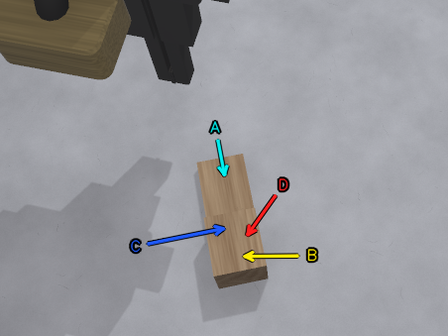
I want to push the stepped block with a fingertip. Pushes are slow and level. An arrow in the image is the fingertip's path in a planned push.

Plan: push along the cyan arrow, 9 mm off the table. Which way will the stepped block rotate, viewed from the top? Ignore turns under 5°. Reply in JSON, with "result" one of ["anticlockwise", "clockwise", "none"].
{"result": "none"}
